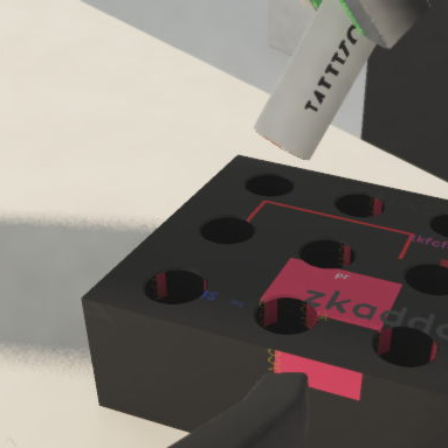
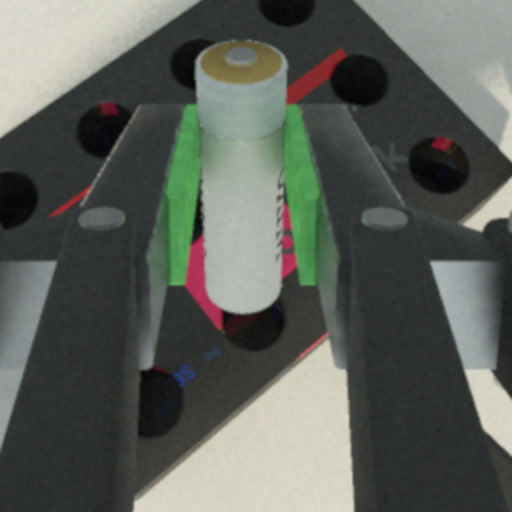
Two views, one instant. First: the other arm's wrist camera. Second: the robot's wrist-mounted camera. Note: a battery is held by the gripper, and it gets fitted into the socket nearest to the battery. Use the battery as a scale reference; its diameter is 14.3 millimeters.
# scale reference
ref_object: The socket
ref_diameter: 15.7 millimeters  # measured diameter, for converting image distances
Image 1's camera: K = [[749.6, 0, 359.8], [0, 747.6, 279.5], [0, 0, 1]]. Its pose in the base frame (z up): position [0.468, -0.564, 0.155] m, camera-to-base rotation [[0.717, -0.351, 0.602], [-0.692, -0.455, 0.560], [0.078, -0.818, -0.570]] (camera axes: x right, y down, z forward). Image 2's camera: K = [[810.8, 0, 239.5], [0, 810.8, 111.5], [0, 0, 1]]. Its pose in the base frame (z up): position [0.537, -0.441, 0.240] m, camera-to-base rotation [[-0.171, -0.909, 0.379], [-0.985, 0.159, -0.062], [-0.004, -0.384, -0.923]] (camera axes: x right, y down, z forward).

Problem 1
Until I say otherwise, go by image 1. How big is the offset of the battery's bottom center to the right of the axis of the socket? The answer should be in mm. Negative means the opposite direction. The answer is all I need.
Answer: -2
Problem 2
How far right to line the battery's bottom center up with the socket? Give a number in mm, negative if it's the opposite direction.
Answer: +2
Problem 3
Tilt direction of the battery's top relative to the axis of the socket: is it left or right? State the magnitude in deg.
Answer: 28° right
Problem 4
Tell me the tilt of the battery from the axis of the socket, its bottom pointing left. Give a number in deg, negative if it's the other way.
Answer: +28
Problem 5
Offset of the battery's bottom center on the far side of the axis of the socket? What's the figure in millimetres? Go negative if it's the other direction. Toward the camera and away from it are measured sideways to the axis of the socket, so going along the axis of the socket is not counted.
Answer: +2
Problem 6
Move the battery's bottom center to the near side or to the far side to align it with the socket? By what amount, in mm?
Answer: 2 mm to the near side
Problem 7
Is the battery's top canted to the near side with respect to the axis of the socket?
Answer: no
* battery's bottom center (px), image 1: (280, 144)
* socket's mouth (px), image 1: (286, 313)
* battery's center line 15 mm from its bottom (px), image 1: (314, 84)
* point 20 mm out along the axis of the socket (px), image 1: (288, 247)
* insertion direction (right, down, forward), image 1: [-0.08, 0.82, 0.57]
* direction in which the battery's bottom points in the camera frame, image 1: [-0.51, 0.84, 0.21]
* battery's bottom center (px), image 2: (243, 285)
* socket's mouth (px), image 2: (253, 315)
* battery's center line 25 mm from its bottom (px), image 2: (242, 184)
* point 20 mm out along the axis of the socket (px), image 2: (254, 302)
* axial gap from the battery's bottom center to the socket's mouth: 46 mm
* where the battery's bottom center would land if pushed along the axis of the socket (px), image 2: (243, 321)
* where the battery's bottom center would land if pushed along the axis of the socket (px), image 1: (277, 309)
